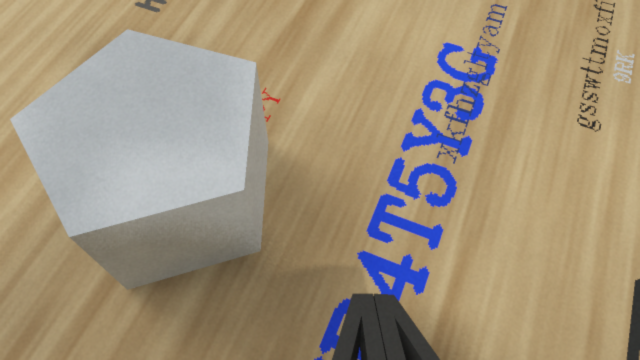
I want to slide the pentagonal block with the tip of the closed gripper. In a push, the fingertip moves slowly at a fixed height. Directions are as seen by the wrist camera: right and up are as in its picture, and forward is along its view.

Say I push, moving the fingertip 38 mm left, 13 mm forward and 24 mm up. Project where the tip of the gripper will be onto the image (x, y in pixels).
[195, 184]

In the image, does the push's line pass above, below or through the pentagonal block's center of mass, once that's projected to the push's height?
Through it

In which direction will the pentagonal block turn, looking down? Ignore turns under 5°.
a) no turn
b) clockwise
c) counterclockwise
a

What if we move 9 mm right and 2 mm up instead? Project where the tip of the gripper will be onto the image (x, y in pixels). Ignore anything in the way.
[420, 295]
